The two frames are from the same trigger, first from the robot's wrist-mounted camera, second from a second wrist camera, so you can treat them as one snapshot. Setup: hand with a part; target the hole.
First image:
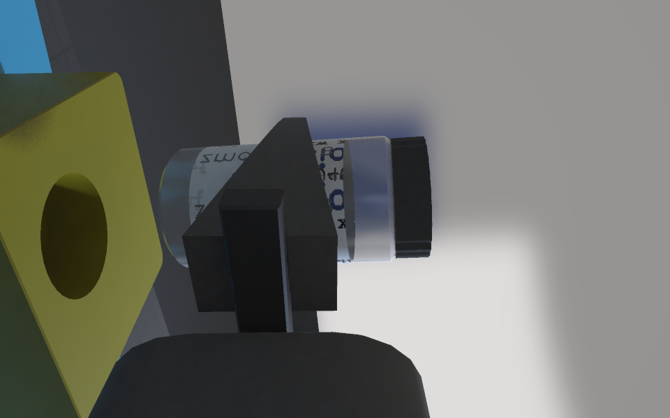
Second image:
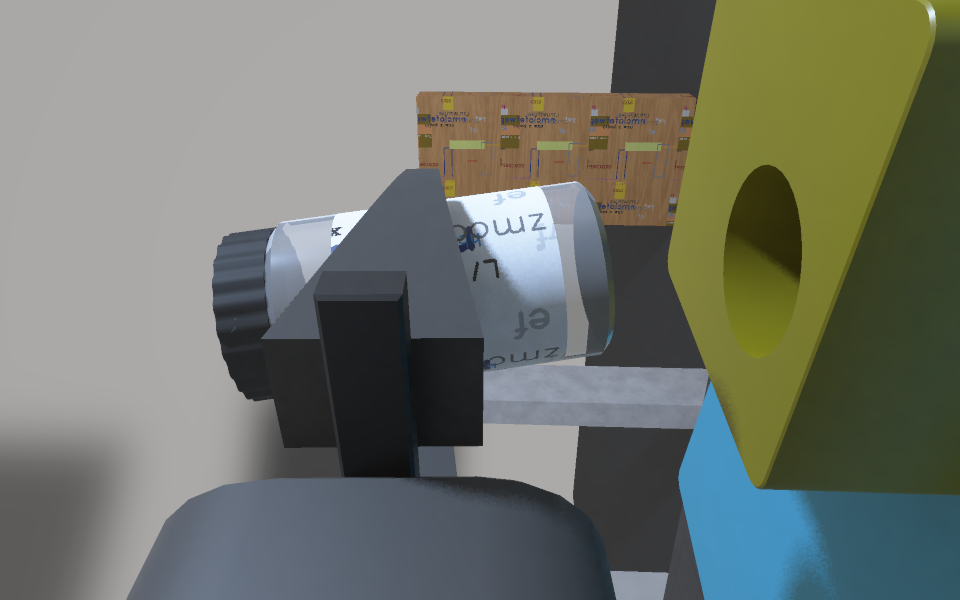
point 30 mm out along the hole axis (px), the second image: (638, 259)
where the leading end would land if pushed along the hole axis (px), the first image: (81, 212)
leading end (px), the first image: (186, 208)
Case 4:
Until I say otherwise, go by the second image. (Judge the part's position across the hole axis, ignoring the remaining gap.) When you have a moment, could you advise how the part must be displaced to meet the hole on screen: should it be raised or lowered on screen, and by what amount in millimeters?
Raised, 2.3 mm
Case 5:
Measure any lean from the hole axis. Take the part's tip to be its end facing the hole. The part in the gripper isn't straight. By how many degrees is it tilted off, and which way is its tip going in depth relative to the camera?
5°, tip away from the camera
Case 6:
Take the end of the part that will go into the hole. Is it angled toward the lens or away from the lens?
Away from the lens
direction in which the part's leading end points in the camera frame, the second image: [0.99, -0.14, 0.04]
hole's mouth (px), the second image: (756, 262)
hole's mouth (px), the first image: (78, 235)
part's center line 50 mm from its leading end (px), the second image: (409, 293)
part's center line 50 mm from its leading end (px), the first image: (310, 202)
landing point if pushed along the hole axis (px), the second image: (742, 270)
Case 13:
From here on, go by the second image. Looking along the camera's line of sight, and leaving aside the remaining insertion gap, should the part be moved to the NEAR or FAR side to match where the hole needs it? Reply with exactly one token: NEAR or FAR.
NEAR
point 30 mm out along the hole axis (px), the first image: (158, 232)
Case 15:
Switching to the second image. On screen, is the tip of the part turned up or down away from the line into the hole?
up
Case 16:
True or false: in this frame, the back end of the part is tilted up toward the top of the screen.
False
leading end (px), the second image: (592, 267)
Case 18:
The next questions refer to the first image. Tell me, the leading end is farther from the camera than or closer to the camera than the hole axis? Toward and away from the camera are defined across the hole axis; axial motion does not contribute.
farther
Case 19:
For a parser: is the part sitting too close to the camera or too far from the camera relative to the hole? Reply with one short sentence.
It is too far from the camera.
